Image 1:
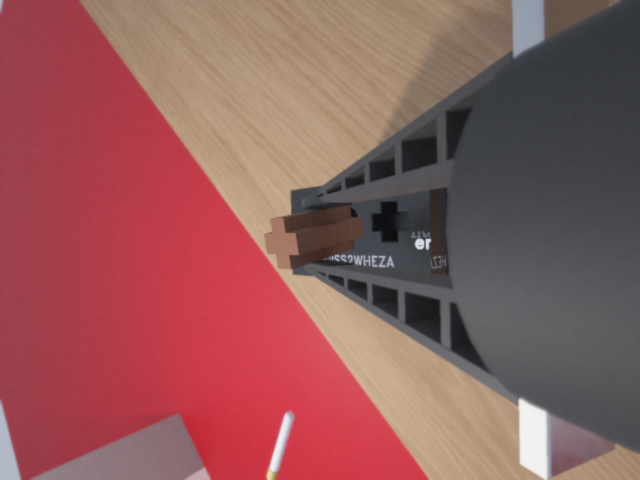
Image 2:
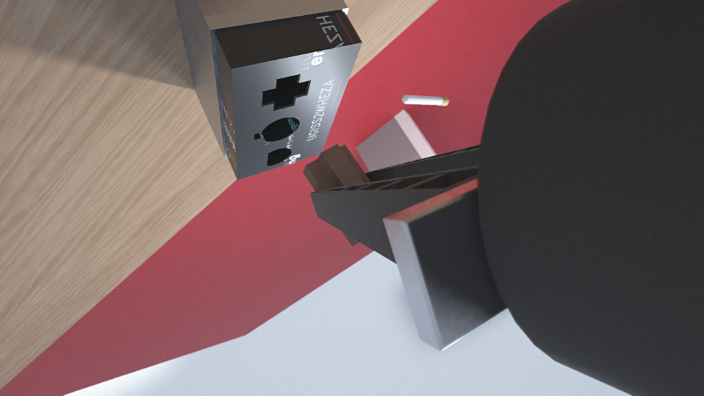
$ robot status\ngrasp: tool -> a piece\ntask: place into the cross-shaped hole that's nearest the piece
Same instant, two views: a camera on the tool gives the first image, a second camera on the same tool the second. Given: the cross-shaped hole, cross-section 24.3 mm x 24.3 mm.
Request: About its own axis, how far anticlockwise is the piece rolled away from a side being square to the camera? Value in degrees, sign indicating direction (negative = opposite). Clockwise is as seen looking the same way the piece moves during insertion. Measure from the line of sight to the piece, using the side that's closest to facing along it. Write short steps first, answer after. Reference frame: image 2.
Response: Across its tip, its midline runs from (304, 168) to (342, 148)
Square to the camera, that would run from (304, 171) to (343, 145)
So it's rolled about 24° clockwise
Answer: -24
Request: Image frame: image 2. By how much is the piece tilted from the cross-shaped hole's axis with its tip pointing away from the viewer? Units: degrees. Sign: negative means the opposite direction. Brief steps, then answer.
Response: If it were straight, the piece would be seen about 69° from end-on
It's seen about 76° from end-on
Its back end leans 76 - 69 = 7° away from the viewer, so its tip points toward the viewer
Answer: -7
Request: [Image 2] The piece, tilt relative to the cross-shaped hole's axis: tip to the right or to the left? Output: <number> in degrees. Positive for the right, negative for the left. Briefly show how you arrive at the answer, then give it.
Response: Tip at (323, 158)
10 mm back along its center line: (335, 175)
If it were straight, that would be at (332, 175)
The difference has a component of 2.7 px to the right
At about 2.07 px/mm, that's 2.7 / 2.07 = 1.3 mm
Its back end leans asin(1.3 / 10) = 7° that way, so its tip points to the left
Answer: -7
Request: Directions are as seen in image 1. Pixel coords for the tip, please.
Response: (345, 227)
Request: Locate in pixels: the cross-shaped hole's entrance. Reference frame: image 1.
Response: (389, 221)
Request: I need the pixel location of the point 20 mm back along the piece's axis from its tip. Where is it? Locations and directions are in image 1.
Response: (318, 234)
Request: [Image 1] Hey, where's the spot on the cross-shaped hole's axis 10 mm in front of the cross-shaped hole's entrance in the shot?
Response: (379, 221)
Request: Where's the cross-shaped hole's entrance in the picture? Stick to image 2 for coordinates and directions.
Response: (286, 93)
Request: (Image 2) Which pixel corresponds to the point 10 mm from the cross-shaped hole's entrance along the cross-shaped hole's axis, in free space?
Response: (294, 109)
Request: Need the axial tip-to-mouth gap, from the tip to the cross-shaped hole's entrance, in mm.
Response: 39.1 mm
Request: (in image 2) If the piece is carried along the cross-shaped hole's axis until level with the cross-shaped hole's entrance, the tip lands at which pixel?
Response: (291, 94)
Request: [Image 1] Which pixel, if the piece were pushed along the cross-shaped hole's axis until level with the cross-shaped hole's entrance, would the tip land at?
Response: (386, 227)
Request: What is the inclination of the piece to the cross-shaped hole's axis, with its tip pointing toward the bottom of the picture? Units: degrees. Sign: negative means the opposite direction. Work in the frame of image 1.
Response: -10
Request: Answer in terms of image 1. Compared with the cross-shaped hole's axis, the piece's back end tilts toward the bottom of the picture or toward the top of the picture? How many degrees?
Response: down, 10°
